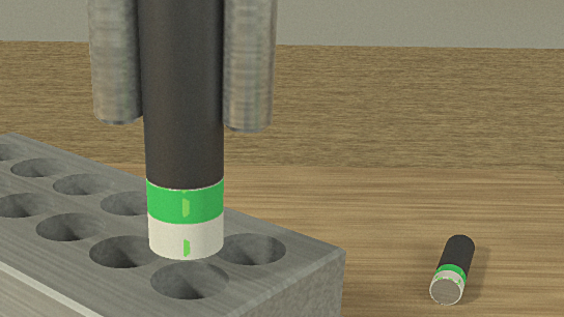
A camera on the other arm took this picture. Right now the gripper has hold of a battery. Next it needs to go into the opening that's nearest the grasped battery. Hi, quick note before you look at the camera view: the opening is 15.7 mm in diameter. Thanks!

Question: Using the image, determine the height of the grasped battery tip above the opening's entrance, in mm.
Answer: 7.8

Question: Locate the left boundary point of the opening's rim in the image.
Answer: (150, 280)

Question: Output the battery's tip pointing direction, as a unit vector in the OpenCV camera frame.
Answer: [-0.01, 0.89, 0.46]

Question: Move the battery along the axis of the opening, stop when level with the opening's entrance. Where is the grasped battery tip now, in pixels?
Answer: (187, 279)

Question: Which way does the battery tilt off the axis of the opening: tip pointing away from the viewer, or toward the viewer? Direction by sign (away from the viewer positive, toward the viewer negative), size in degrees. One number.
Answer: 0

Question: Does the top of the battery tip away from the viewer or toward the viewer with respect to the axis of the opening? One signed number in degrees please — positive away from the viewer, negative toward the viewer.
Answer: 0

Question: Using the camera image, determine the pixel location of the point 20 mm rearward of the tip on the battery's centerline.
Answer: (184, 145)

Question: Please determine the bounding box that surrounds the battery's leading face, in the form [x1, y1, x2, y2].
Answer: [149, 229, 223, 261]

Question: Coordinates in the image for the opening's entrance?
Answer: (189, 279)

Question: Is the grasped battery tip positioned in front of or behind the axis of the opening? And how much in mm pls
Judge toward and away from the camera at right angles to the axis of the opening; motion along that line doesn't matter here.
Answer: 0.0 mm

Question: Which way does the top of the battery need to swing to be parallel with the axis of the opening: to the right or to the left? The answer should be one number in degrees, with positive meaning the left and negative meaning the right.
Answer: 0
